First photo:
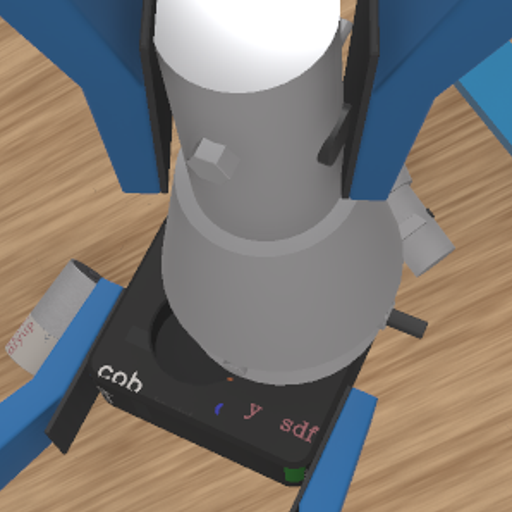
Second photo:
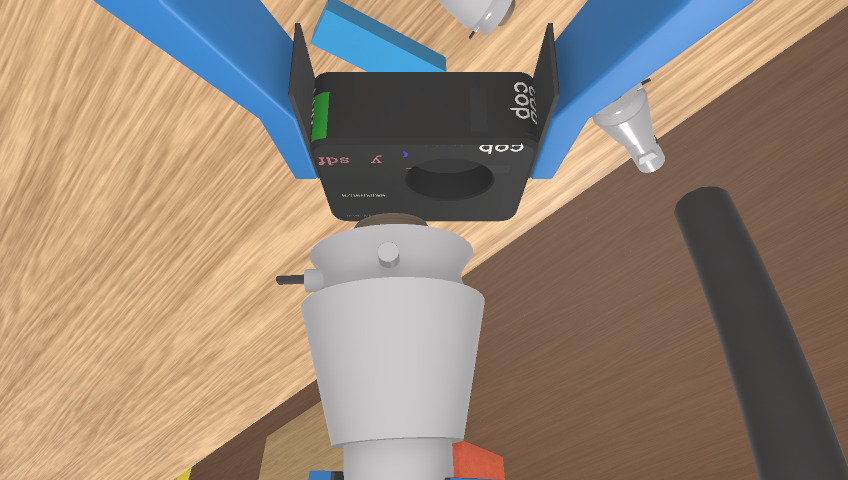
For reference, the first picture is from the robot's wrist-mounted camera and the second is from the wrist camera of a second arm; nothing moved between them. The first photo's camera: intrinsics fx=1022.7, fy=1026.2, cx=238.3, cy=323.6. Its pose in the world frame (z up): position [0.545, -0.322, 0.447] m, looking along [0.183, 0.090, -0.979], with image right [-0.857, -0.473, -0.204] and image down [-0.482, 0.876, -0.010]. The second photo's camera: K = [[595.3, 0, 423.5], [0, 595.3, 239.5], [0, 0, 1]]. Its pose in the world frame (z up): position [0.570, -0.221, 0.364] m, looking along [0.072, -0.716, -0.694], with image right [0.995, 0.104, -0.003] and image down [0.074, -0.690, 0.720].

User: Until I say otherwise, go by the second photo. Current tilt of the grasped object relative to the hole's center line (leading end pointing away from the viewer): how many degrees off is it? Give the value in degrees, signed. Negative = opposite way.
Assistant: 1
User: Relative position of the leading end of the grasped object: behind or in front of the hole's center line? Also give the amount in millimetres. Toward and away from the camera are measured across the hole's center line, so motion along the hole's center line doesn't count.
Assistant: Behind, 10.0 mm
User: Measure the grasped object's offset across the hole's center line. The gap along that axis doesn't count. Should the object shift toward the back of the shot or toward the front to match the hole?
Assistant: Toward the front
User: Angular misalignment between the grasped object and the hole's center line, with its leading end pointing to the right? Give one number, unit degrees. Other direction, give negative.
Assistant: -3
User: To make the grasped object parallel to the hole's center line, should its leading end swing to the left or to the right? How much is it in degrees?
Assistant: Right, 3°
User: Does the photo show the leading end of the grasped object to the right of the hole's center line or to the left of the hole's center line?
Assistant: Left
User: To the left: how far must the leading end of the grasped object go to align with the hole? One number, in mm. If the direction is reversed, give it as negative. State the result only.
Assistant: -12.3
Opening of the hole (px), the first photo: (201, 334)
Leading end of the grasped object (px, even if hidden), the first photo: (287, 300)
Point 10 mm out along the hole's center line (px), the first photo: (196, 313)
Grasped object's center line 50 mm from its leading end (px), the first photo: (265, 151)
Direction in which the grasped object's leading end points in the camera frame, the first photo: [0.10, 0.36, 0.93]
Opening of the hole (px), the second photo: (448, 181)
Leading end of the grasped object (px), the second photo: (391, 229)
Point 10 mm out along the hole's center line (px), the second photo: (449, 224)
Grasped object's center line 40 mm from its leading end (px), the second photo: (397, 416)
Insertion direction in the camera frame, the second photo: [0.00, -0.93, 0.37]
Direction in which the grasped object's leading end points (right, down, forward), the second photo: [-0.05, -0.92, 0.39]
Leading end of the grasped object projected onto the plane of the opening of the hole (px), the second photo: (391, 201)
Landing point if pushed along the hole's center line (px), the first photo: (287, 314)
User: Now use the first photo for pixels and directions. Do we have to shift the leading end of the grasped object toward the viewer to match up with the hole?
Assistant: Yes
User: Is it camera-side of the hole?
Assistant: No.
